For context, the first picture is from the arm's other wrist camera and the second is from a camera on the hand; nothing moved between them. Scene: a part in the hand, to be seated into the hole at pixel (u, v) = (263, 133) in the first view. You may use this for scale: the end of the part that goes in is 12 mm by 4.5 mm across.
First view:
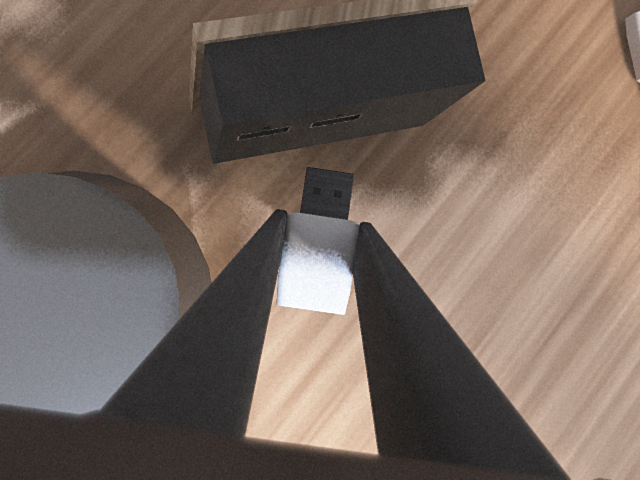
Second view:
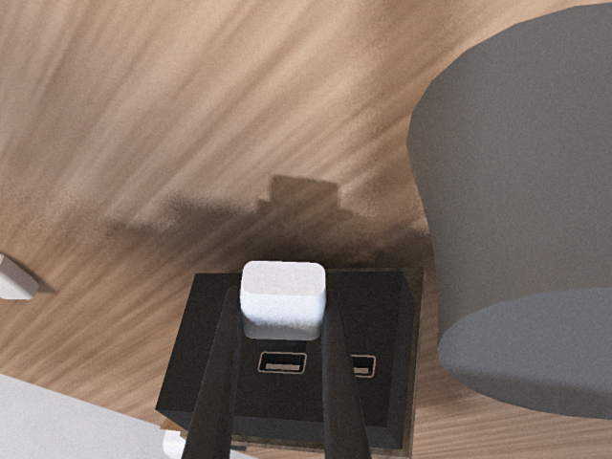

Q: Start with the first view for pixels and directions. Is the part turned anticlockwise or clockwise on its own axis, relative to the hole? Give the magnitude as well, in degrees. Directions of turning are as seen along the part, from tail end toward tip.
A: 9° anticlockwise

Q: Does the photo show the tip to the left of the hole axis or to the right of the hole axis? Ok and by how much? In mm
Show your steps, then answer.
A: Tip at (330, 171), hole at (263, 133)
Gap along the axis ≈ 12.5 mm
Pushed straight in, it lands at (319, 123)
Its miss has a component of 56.0 px to the right
Scale that way ≈ 4.01 px/mm
Offset = 56.0 / 4.01 = 14.0 mm
=> 14.0 mm right

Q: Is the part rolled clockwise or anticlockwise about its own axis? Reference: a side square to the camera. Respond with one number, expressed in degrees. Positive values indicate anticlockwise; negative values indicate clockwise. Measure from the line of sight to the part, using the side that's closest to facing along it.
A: -2

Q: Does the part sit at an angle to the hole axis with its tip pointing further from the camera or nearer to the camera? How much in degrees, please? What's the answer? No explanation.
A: 4° further

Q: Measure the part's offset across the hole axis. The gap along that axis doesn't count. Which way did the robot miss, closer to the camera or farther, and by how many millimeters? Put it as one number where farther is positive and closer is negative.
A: +3.1 mm

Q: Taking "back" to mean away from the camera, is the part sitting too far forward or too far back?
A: too far back

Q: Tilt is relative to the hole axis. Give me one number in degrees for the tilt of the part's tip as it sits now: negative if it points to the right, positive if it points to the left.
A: -21°

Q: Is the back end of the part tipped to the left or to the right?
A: left
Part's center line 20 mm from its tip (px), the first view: (318, 250)
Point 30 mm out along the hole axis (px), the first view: (290, 251)
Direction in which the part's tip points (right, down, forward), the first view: [0.14, -0.98, 0.11]
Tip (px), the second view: (281, 343)
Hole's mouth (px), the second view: (349, 365)
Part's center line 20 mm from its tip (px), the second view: (282, 309)
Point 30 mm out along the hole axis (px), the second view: (314, 312)
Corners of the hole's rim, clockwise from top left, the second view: (327, 355), (374, 357), (372, 376), (325, 373)
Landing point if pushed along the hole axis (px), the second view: (297, 363)

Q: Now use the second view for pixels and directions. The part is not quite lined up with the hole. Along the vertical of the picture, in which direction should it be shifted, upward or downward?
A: Downward
